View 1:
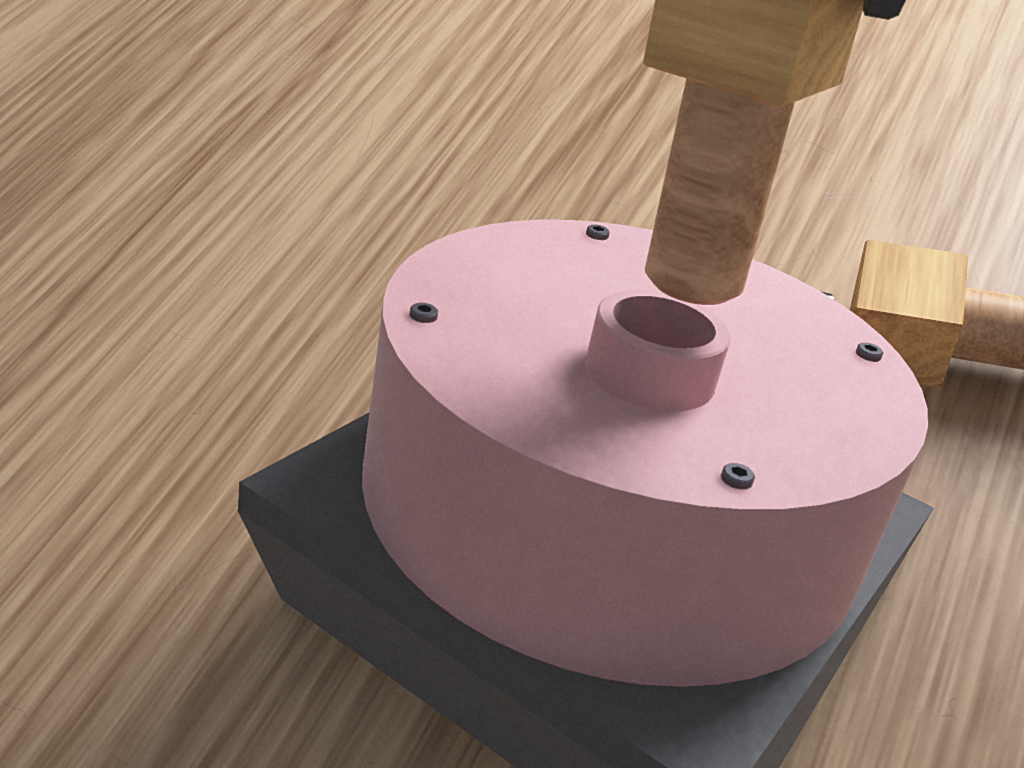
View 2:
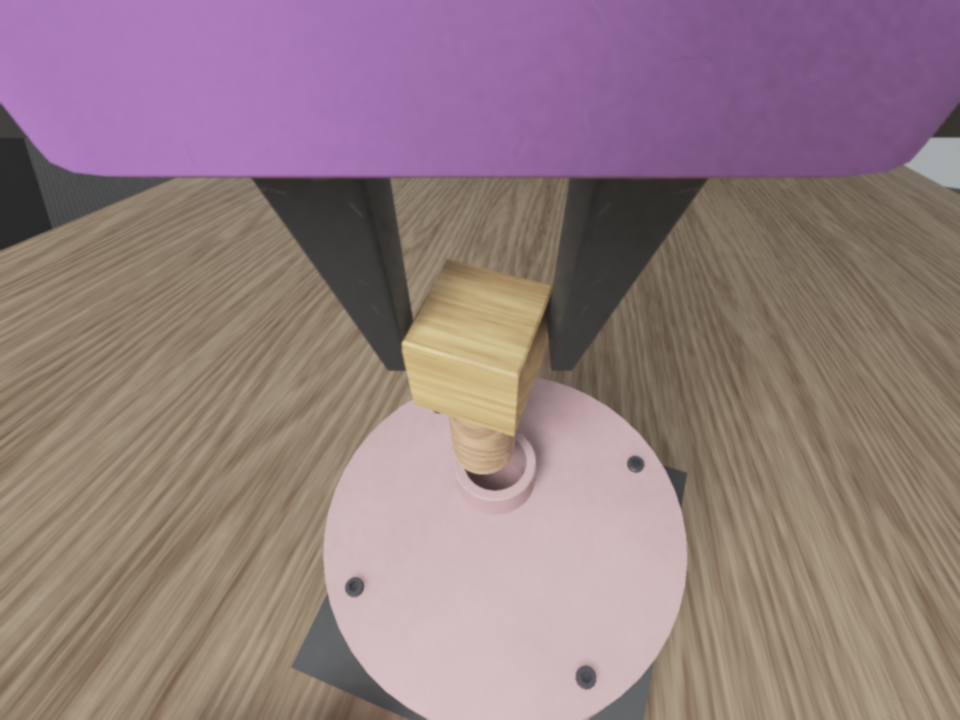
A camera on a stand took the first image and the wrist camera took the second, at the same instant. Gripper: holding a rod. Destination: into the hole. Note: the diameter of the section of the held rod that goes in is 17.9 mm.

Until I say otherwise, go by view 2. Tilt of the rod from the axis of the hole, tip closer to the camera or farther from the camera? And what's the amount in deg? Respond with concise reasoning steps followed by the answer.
If it were straight, the rod would be seen about 27° from end-on
It's seen about 26° from end-on
Its rear end leans 27 - 26 = 1° closer to the camera, so its tip points farther from the camera
Final answer: farther, 1°
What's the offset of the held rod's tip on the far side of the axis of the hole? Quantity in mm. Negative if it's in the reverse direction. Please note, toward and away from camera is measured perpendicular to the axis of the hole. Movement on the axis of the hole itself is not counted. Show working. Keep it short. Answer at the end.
View 2: tip at [483, 447], hole at [495, 461]
View 1: tip at [692, 286], hole at [664, 321]
Let g be the gap along the axis, d the offset away from view 2's camera, and s the offset to the right in view 2
s ≈ -3.1 mm
In view 2 it looks 4.0 mm out along the axis: 0.43 g + 0.9 d + 0.02 s = 4.0
In view 1 it looks 7.1 mm out along the axis: 0.9 g - 0.44 d - 0.01 s = 7.1
Solving: g = 8.2 mm, d = 0.6 mm
Final answer: 0.6
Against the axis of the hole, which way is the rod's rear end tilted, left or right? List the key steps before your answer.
Tip at [483, 447]
50 mm back along its center line: [480, 348]
If it were straight, that would be at [473, 345]
The difference has a component of 7.4 px right
At about 4.52 px/mm, that's 7.4 / 4.52 = 1.6 mm
Its rear end leans asin(1.6 / 50) = 2° that way, so its tip points left
Final answer: right
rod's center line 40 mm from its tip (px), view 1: [746, 62]
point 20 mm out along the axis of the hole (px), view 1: [692, 220]
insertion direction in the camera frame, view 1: [-0.17, 0.84, 0.52]
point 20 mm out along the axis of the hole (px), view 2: [492, 429]
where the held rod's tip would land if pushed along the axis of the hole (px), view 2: [484, 460]
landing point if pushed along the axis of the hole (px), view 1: [680, 326]
